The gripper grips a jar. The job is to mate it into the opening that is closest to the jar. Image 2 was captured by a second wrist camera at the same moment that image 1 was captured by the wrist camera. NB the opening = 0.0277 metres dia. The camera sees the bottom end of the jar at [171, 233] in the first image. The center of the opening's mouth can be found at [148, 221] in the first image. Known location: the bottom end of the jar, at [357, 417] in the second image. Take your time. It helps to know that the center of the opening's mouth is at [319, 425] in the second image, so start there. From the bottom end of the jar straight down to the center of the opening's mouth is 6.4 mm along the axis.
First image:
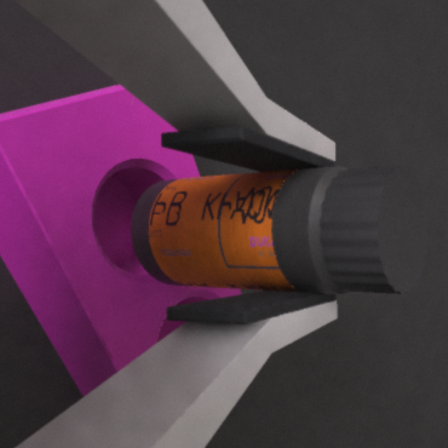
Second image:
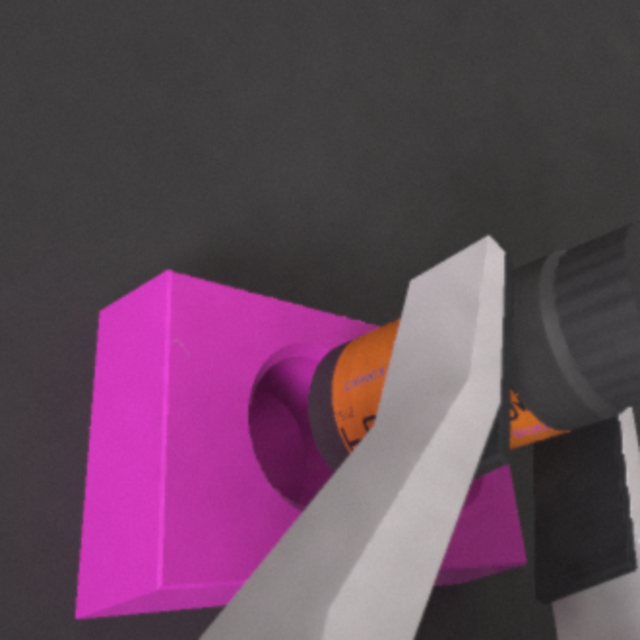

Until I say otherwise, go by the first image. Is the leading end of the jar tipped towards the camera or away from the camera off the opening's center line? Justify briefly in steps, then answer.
If it were straight, the jar would be seen about 44° from end-on
It's seen about 41° from end-on
Its tail end leans 44 - 41 = 3° towards the camera, so its leading end points away from the camera
So: away

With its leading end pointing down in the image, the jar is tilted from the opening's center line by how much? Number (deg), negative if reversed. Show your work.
Leading end at [171, 233]
50 mm back along its center line: [340, 231]
If it were straight, that would be at [346, 230]
The difference has a component of 0.2 px up in the image
At about 4.72 px/mm, that's 0.2 / 4.72 = 0.0 mm
Its tail end leans asin(0.0 / 50) = 0° that way
So: 0

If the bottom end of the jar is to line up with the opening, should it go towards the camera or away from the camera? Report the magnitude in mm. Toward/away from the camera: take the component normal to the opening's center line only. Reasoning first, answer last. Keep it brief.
The first image: leading end at [171, 233], opening at [148, 221]
The second image: leading end at [357, 417], opening at [319, 425]
Let g be the gap along the axis, d the offset away from the first image's camera, and s the offset downward in the first image
s ≈ 3.1 mm
In the first image it looks 5.2 mm out along the axis: 0.67 g + 0.74 d - 0.01 s = 5.2
In the second image it looks 1.2 mm across the axis (down is positive): -0.7 d + 0.71 s = 1.2
Solving: g = 6.2 mm, d = 1.4 mm
So: towards, 1.4 mm

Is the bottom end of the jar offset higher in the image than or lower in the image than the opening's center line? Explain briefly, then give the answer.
Leading end at [171, 233], opening at [148, 221]
Gap along the axis ≈ 6.4 mm
Pushed straight in, it lands at [153, 233]
Its miss has a component of 11.9 px down in the image
Scale that way ≈ 3.89 px/mm
Offset = 11.9 / 3.89 = 3.1 mm
So: lower
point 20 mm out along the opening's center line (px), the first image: [208, 219]
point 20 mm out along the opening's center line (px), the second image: [400, 390]
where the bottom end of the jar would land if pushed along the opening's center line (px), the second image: [332, 427]
